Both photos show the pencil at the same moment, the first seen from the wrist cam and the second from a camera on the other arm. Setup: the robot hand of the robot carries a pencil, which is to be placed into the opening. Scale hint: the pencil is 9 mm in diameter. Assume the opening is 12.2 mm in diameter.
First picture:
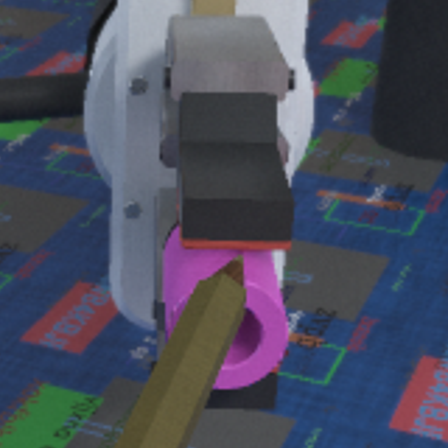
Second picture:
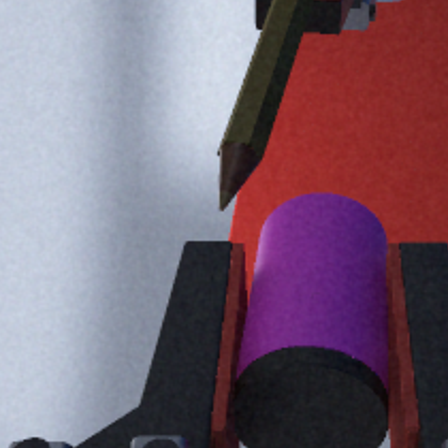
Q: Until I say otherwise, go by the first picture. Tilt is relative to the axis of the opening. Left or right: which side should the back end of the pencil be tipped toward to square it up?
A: Right

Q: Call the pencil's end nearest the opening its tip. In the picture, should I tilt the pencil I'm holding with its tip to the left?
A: Yes

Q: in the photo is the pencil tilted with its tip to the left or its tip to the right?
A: right

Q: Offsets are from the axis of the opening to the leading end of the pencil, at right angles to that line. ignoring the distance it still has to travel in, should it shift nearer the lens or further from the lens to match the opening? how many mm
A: further from the lens, 18.5 mm

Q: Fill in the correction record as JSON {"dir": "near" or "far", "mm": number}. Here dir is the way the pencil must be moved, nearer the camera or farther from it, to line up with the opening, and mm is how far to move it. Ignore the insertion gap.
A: {"dir": "far", "mm": 18.5}

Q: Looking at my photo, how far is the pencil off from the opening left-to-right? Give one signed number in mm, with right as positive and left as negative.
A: +4.2 mm

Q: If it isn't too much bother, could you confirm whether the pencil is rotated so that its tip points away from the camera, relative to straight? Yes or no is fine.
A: No

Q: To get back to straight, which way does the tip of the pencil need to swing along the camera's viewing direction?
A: Away from the camera
